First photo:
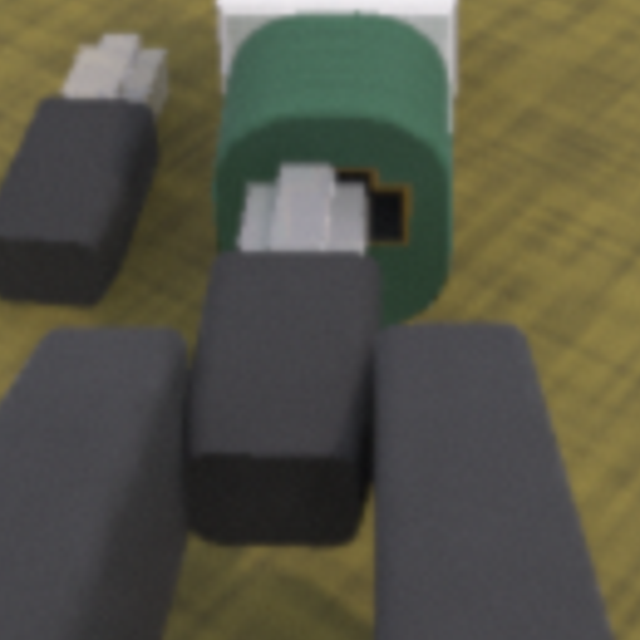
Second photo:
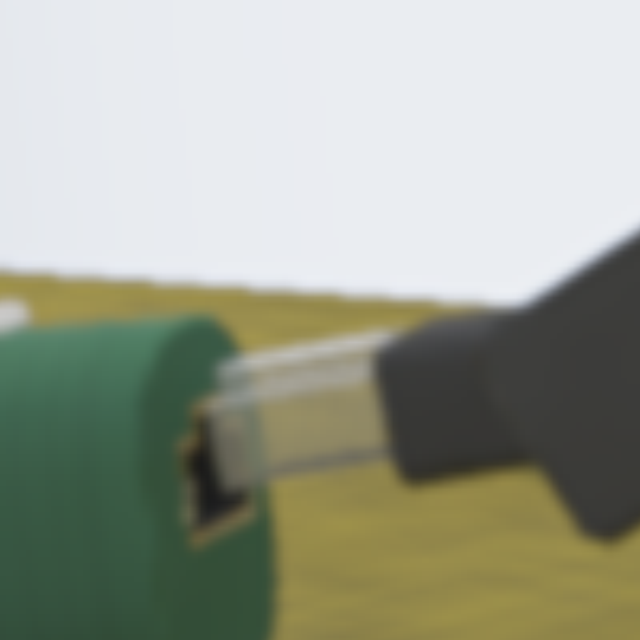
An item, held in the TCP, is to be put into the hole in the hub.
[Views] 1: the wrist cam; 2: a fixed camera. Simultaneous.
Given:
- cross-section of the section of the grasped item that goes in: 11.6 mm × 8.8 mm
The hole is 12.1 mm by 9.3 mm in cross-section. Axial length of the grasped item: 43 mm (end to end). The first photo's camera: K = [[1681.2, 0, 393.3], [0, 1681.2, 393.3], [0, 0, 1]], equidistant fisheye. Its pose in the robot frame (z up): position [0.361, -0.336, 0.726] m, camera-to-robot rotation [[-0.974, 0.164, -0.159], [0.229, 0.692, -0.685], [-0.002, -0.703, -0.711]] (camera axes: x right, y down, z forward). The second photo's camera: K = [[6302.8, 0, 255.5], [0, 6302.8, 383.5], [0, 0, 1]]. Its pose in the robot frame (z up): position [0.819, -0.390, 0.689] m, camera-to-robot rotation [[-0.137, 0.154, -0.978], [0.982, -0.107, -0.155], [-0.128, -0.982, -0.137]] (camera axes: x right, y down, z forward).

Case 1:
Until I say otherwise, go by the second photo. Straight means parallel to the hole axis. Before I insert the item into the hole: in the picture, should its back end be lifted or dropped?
Dropped

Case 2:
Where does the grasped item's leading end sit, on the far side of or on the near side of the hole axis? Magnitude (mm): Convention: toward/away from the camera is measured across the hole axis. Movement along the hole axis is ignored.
Near side, 4 mm

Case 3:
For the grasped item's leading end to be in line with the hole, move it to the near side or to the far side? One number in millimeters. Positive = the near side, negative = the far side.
-4
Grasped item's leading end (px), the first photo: [308, 210]
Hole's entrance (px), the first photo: [347, 214]
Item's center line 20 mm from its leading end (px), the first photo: [293, 330]
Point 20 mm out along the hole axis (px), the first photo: [341, 346]
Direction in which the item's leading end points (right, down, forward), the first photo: [0.03, -0.64, 0.77]
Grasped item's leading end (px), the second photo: [242, 434]
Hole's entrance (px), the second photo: [217, 479]
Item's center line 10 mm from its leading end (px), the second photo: [358, 414]
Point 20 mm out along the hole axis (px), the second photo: [453, 463]
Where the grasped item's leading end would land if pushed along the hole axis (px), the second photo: [192, 438]
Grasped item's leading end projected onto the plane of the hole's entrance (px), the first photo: [310, 184]
